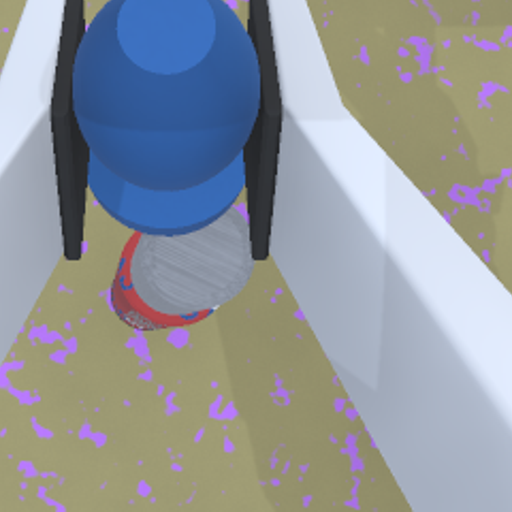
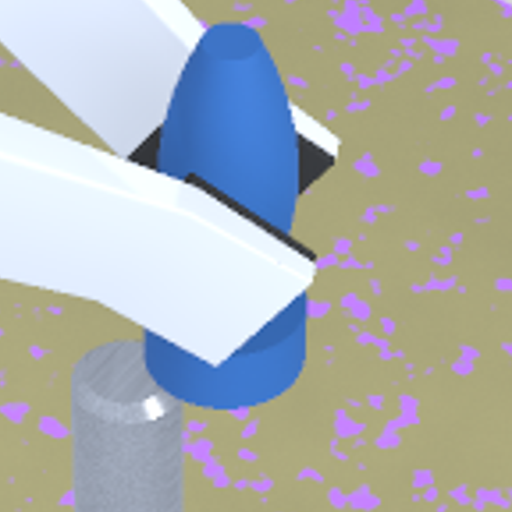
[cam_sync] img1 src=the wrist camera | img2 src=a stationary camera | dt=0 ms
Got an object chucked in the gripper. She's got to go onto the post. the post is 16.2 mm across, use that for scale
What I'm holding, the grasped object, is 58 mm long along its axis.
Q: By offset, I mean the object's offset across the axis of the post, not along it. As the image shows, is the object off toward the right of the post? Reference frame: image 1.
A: No

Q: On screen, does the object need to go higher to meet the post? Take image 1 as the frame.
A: No

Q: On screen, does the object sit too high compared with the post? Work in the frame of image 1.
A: Yes

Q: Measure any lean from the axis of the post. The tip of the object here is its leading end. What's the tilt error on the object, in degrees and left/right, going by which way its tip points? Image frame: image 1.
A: 4° right
